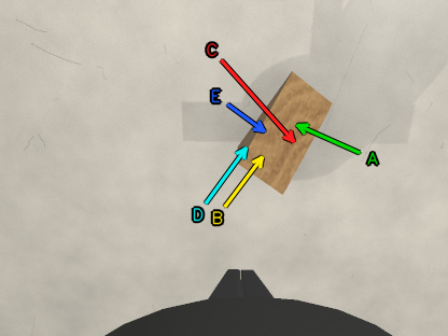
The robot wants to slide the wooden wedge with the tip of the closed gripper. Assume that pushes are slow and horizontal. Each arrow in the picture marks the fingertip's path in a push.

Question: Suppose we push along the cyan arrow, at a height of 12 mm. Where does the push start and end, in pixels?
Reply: From (206, 202) to (245, 148)

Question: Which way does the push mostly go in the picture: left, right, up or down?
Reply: up

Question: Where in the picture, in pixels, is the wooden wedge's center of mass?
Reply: (277, 140)

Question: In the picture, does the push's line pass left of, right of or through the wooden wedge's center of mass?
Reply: Left of it

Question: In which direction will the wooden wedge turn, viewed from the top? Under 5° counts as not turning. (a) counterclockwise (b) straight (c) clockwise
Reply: c
